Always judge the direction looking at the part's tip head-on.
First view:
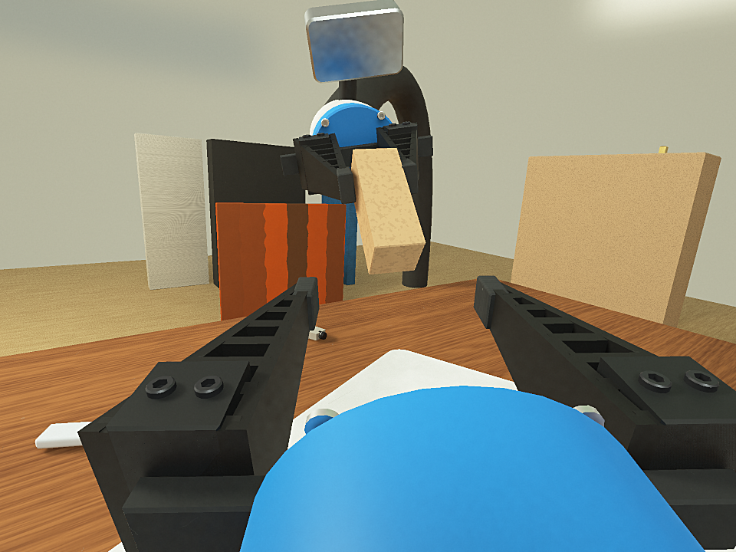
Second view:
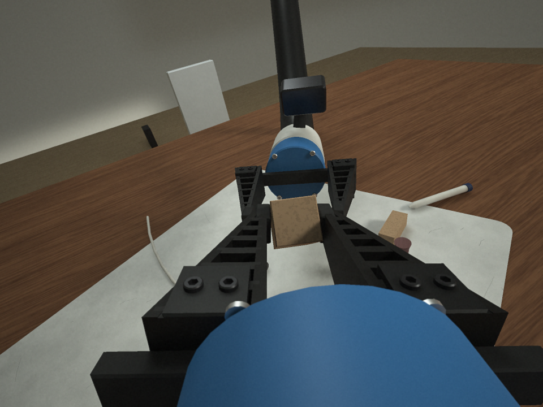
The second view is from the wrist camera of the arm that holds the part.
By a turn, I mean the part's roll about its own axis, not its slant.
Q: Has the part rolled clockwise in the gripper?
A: Yes
